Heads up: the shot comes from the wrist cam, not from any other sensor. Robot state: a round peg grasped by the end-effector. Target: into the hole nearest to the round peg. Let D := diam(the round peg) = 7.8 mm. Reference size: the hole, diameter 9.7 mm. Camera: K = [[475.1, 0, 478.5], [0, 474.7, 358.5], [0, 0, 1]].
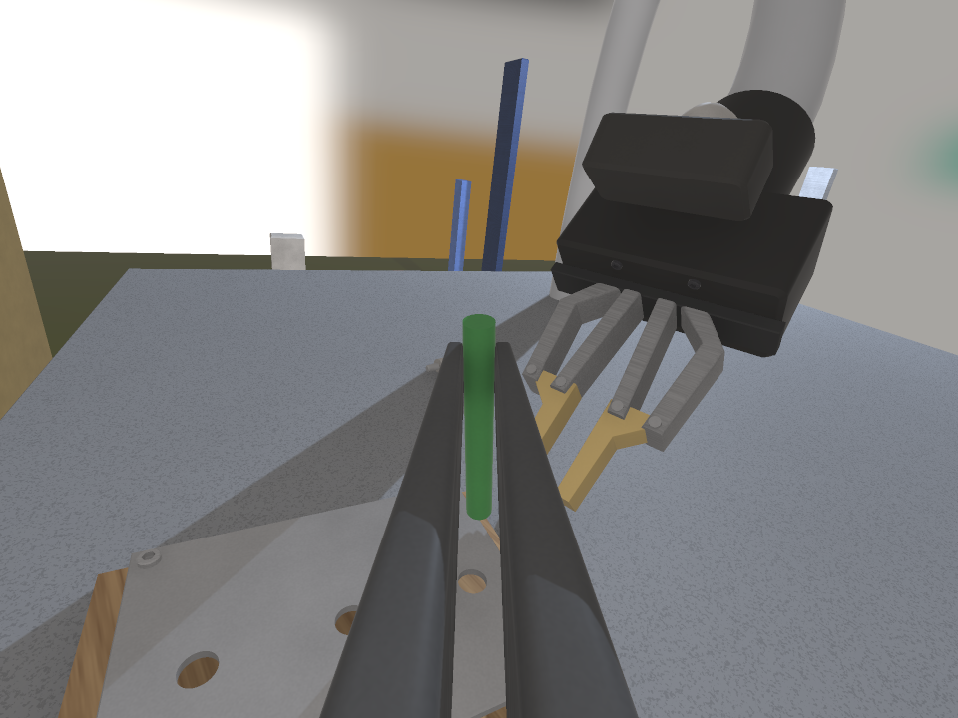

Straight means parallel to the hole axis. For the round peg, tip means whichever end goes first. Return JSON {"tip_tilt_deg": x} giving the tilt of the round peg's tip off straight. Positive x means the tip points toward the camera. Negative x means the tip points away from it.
{"tip_tilt_deg": -9}
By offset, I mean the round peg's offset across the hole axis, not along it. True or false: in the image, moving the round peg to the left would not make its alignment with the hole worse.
False
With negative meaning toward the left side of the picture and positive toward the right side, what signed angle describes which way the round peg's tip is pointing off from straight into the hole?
+5°
